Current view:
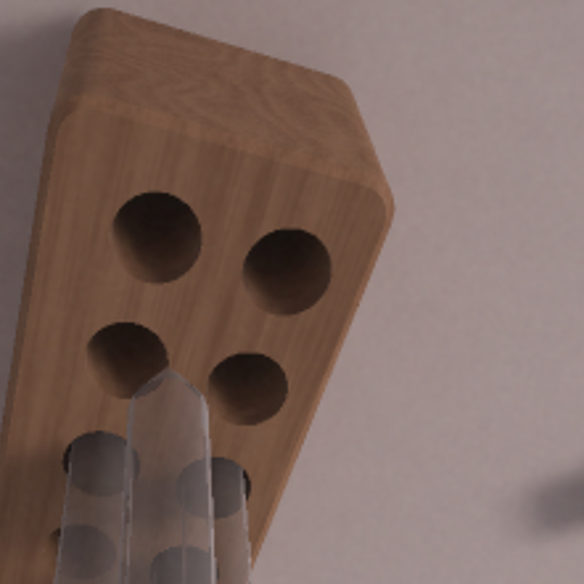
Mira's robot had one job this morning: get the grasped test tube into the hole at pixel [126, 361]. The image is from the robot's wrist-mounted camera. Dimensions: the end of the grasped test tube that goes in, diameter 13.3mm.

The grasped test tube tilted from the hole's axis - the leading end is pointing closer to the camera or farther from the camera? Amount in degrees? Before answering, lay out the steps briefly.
Leading end at (168, 377)
50 mm back along its center line: (167, 562)
If it were straight, that would be at (167, 561)
The difference has a component of 1.7 px farther from the camera
At about 5.57 px/mm, that's 1.7 / 5.57 = 0.3 mm
Its back end leans asin(0.3 / 50) = 0° that way
Answer: 0°

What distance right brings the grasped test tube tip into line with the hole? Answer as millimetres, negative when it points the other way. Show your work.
Leading end at (168, 377), hole at (126, 361)
Gap along the axis ≈ 18.1 mm
Pushed straight in, it lands at (168, 327)
Its miss has a component of 41.0 px right
Scale that way ≈ 5.3 px/mm
Offset = 41.0 / 5.3 = 7.7 mm
Answer: -7.7

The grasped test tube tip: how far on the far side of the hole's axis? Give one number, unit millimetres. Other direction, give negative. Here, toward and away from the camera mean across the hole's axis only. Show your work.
Leading end at (168, 377), hole at (126, 361)
Gap along the axis ≈ 18.1 mm
Pushed straight in, it lands at (168, 327)
Its miss has a component of 36.6 px closer to the camera
Scale that way ≈ 4.92 px/mm
Offset = 36.6 / 4.92 = 7.4 mm
Answer: -7.4

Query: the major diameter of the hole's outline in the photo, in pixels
84

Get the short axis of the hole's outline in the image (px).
76

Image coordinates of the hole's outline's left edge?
(84, 359)

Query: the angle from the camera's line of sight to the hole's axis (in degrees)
29

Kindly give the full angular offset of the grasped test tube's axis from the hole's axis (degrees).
0
